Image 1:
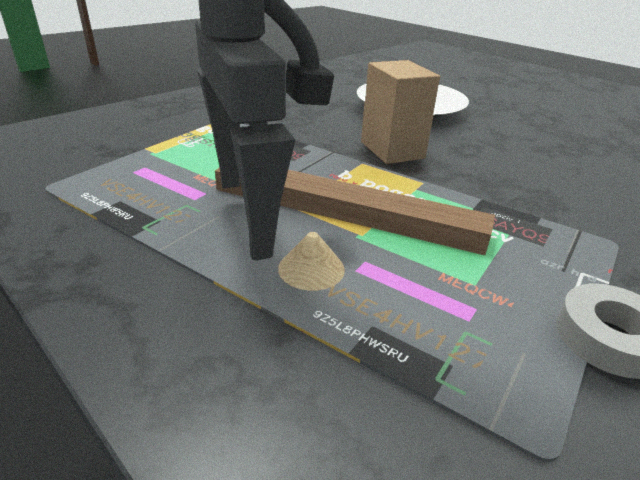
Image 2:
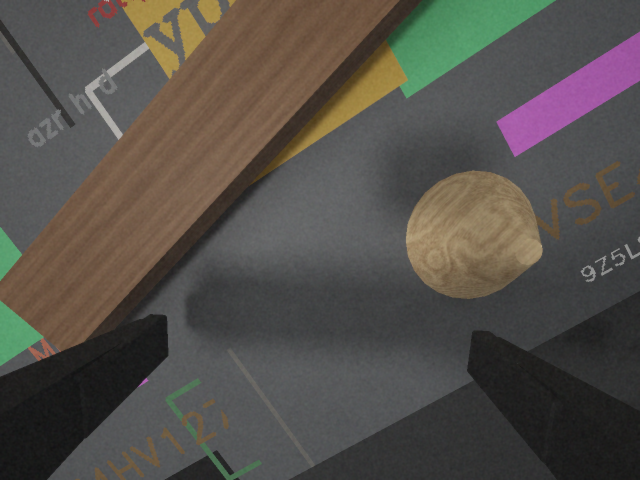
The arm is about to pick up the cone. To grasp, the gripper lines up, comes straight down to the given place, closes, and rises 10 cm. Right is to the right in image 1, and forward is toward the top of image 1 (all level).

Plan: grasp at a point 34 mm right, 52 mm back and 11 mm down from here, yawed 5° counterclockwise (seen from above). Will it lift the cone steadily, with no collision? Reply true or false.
false
